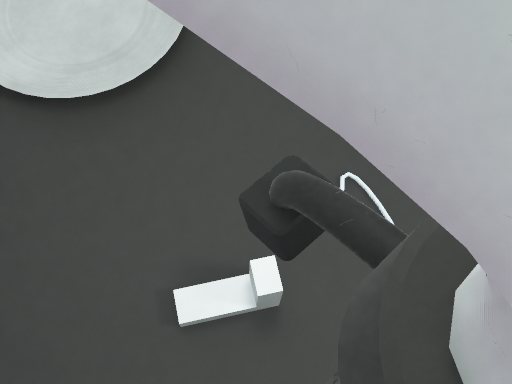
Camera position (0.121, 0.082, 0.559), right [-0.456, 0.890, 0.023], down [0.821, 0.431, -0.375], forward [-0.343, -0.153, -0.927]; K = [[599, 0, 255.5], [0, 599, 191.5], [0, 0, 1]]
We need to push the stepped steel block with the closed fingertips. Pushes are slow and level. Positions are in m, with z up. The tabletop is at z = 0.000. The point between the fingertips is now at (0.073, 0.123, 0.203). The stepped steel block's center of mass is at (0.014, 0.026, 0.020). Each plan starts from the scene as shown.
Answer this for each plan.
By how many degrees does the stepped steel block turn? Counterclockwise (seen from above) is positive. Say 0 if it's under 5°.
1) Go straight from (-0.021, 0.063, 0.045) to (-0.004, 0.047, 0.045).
0
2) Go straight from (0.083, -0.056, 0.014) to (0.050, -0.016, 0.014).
0
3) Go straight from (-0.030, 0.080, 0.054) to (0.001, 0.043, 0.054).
0
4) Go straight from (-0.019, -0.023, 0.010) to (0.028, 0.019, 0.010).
40
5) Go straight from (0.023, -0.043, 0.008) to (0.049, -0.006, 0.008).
28
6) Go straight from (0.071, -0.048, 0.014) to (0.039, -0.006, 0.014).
0
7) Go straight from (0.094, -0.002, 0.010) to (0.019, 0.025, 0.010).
-31
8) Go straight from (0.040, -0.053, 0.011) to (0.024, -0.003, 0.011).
19
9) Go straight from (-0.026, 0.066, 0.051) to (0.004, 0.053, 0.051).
-10
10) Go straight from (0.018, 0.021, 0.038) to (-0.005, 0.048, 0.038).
0
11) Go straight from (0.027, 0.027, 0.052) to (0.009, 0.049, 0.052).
19
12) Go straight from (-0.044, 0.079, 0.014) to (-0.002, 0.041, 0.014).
0
